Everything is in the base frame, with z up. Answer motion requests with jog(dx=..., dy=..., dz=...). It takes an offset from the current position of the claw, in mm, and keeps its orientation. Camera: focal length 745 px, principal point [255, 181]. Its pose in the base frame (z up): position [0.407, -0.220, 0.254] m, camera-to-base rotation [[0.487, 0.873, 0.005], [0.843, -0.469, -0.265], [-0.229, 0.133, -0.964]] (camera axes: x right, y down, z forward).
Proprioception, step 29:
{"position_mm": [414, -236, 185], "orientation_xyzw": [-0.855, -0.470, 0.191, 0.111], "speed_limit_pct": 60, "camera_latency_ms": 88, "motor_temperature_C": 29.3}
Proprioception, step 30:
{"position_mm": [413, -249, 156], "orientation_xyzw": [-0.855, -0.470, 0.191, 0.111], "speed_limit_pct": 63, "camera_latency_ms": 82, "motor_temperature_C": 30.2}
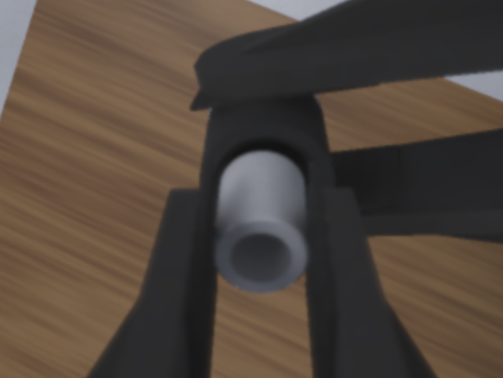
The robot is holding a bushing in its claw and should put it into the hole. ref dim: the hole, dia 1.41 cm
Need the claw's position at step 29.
[414, -236, 185]
